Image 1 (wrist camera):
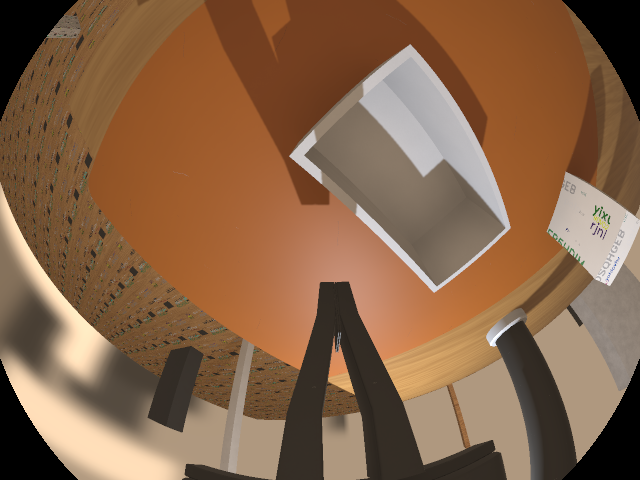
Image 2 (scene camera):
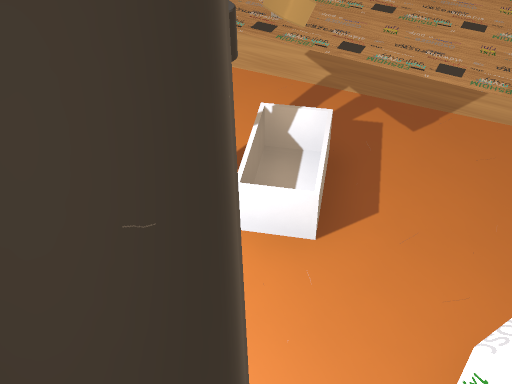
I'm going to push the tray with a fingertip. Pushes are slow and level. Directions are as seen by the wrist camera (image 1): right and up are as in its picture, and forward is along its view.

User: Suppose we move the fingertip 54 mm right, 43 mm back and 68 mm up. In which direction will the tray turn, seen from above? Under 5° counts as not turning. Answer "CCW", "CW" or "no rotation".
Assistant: no rotation
